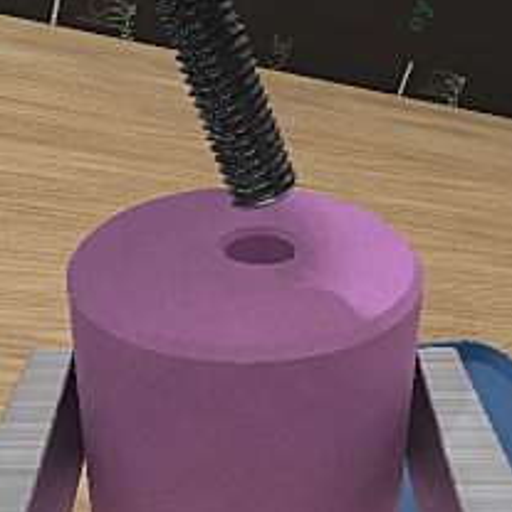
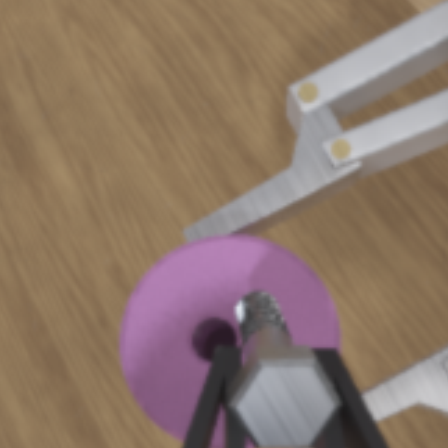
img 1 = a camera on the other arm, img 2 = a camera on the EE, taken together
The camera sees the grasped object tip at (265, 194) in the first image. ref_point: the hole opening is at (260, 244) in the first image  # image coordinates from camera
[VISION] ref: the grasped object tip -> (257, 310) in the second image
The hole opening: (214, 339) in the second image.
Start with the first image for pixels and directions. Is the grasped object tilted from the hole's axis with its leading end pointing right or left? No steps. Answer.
right
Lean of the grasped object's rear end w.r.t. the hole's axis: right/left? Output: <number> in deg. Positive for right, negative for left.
-20.0
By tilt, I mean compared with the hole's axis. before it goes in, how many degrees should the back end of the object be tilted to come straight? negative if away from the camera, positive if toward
+3.6°
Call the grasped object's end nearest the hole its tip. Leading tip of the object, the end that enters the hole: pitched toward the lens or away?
Toward the lens
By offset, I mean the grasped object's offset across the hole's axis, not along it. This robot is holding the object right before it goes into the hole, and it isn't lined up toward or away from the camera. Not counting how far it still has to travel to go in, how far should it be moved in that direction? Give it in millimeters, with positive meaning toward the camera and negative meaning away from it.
-10.0 mm
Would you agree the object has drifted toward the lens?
Yes
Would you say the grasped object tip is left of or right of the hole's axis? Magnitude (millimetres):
0.6 mm right
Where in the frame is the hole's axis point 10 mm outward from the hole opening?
(261, 171)
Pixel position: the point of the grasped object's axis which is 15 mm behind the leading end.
(218, 66)
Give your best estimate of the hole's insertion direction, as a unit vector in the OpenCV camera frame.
[-0.01, 0.88, 0.48]
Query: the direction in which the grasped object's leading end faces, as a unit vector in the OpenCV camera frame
[0.33, 0.86, 0.40]
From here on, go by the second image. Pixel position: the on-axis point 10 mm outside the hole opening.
(210, 336)
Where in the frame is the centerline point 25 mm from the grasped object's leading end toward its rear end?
(268, 349)
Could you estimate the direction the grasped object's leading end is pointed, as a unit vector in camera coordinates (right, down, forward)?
[-0.02, 0.02, 1.00]
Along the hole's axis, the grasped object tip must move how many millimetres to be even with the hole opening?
11.3 mm
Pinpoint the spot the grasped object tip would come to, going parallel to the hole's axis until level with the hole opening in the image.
(258, 315)
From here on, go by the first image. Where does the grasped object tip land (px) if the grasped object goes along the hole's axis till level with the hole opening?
(264, 283)
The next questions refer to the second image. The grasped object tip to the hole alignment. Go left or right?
left
